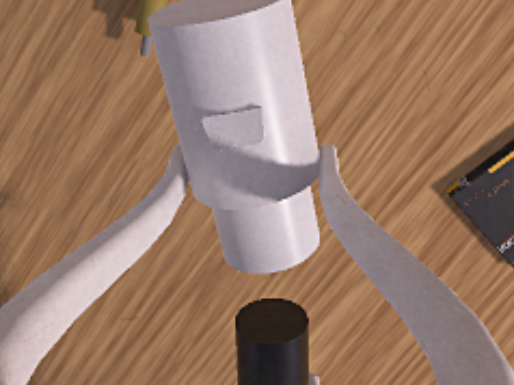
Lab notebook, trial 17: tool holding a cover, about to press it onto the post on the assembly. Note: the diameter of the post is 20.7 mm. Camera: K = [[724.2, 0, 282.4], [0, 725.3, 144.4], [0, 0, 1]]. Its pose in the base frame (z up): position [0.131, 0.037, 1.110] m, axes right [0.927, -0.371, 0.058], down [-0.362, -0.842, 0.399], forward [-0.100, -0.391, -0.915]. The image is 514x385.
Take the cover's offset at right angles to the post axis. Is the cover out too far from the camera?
No
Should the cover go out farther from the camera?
Yes
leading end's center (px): (271, 246)
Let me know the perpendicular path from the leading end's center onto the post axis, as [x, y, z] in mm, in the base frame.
[-0.3, 0.1, -1.8]
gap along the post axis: 25.3 mm
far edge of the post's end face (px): (271, 298)
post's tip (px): (271, 320)
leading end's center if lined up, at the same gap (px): (270, 242)
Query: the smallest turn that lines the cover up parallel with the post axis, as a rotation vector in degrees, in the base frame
[1, 0, -10]
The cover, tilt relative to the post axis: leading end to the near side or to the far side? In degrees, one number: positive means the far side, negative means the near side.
-1
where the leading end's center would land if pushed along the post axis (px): (273, 324)
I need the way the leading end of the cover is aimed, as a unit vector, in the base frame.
[-0.20, -0.98, 0.01]
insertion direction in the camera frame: [0.01, 0.91, 0.40]
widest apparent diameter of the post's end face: 73 px
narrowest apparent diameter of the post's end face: 46 px
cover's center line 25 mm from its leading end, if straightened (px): (270, 160)
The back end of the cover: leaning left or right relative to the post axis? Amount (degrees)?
10° left
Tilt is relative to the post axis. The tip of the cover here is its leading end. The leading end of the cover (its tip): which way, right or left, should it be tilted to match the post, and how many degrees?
Left, 10°
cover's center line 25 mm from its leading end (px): (253, 161)
